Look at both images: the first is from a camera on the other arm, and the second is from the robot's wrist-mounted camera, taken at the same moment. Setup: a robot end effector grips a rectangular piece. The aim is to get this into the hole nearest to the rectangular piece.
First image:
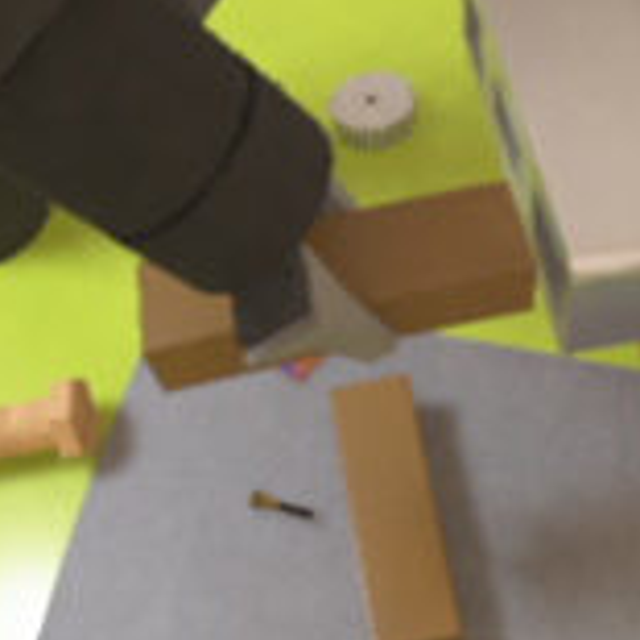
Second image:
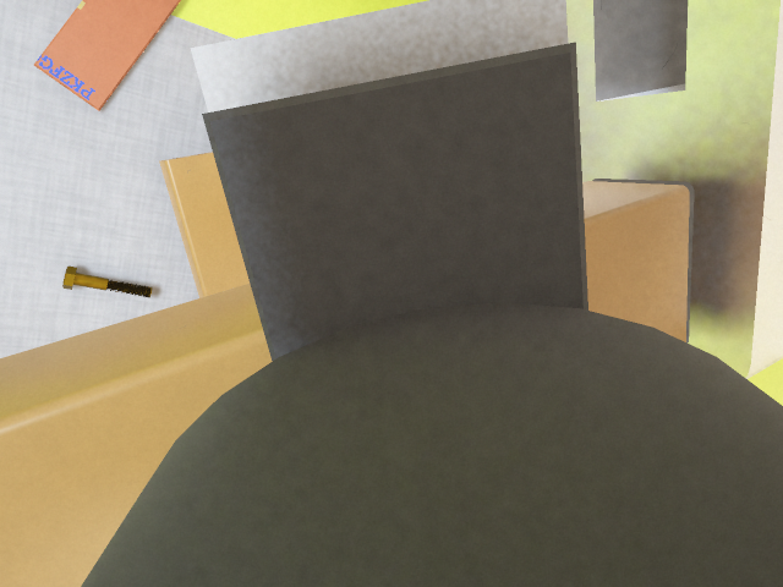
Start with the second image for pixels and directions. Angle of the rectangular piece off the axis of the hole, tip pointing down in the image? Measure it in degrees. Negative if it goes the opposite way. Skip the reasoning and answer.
-0.7
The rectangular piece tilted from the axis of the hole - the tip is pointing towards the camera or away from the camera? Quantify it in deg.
towards, 0.6°
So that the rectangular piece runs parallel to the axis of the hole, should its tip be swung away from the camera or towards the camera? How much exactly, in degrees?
away, 0.6°
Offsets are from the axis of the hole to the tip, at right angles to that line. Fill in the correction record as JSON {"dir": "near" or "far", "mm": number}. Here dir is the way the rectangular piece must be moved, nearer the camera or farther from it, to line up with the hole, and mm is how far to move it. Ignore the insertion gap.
{"dir": "far", "mm": 6}
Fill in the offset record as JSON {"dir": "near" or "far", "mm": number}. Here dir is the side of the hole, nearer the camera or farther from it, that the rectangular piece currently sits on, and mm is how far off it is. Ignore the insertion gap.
{"dir": "near", "mm": 6}
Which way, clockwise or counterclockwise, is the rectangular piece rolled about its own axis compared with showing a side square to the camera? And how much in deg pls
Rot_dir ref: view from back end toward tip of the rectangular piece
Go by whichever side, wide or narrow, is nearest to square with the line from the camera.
clockwise, 29.2°
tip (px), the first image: x=520, y=244
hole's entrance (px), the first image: x=547, y=254
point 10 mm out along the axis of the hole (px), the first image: x=517, y=259
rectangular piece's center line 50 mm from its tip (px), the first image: x=371, y=275
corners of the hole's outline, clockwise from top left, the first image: x=534, y=184, x=564, y=275, x=559, y=324, x=532, y=235
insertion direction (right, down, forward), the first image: [0.97, -0.21, 0.09]
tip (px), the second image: x=632, y=265
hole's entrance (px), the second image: x=637, y=259
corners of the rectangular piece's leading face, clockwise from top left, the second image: x=582, y=180, x=689, y=185, x=685, y=358, x=589, y=325
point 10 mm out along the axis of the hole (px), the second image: x=608, y=270
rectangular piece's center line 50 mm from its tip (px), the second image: x=449, y=340
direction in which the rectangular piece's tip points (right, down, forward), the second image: [0.87, -0.30, 0.38]
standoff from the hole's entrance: 9 mm
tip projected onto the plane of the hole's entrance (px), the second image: x=657, y=255
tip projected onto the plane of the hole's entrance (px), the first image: x=546, y=240
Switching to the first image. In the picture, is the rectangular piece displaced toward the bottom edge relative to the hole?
No
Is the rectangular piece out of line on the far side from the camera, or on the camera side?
On the camera side, 3 mm.
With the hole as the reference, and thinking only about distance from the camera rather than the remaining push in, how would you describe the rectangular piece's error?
Closer to the camera than the target
